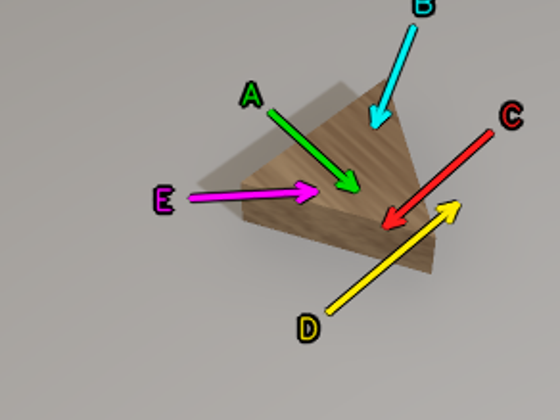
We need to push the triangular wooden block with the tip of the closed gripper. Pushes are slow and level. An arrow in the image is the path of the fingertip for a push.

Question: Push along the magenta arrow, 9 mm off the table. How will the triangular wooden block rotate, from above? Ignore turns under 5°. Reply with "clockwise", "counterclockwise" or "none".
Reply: counterclockwise
